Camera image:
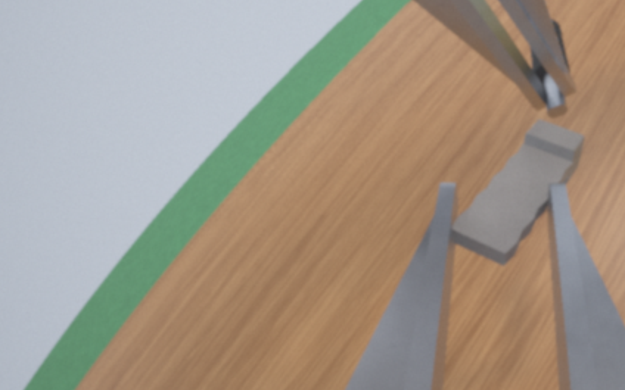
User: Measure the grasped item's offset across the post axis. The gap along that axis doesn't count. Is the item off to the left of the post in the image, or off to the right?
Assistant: It's off to the left.

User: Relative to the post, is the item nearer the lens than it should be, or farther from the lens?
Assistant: Farther

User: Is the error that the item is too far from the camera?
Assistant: Yes

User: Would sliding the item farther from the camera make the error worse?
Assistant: Yes

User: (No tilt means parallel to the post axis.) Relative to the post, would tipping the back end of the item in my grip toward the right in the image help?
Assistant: Yes

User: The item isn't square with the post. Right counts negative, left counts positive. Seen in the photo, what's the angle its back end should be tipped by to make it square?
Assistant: -26°

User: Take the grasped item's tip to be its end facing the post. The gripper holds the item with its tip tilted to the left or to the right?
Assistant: The tip is tilted to the right.

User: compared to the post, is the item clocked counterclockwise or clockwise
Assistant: clockwise

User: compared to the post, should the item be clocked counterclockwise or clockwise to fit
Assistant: counterclockwise

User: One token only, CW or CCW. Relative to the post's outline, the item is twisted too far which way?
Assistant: CW

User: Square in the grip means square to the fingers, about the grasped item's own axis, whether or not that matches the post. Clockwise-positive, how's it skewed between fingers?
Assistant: +6°

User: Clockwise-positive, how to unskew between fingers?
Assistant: -6°

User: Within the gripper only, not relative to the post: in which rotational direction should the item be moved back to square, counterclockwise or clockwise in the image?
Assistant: Counterclockwise

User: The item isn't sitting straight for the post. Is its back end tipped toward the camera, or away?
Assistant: Toward

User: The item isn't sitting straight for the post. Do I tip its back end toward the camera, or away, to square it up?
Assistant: Away

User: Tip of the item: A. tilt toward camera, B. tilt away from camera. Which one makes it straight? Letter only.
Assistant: A
